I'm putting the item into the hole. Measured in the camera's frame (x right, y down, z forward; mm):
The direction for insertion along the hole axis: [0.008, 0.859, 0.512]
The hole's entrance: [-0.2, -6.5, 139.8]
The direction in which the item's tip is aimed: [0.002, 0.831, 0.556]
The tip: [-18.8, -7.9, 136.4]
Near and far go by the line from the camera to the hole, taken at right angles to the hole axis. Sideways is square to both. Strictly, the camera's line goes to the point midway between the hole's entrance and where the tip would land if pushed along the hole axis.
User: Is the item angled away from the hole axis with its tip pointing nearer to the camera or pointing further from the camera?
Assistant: further
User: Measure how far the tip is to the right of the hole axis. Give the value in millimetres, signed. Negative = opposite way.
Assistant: -18.7
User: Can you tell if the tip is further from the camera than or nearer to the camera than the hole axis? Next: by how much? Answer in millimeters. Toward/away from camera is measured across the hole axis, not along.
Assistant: 0.7 mm nearer
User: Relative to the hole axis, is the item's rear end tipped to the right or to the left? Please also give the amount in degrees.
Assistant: 0 degrees
